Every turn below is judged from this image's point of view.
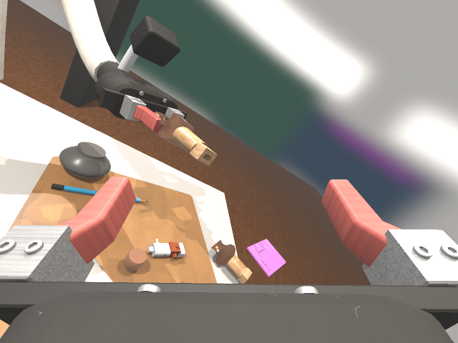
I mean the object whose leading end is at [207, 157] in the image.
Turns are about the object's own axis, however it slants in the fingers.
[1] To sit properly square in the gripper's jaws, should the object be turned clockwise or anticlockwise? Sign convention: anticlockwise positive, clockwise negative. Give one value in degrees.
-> 18
